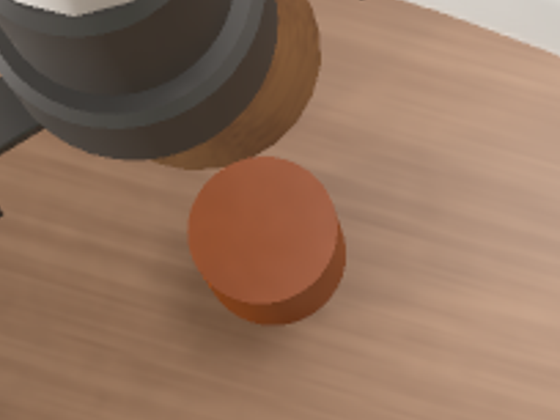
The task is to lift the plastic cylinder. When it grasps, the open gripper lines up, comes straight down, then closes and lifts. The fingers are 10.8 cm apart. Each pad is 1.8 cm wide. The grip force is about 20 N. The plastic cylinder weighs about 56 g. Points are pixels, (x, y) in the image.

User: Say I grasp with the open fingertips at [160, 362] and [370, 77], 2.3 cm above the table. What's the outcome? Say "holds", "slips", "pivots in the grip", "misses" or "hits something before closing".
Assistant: holds
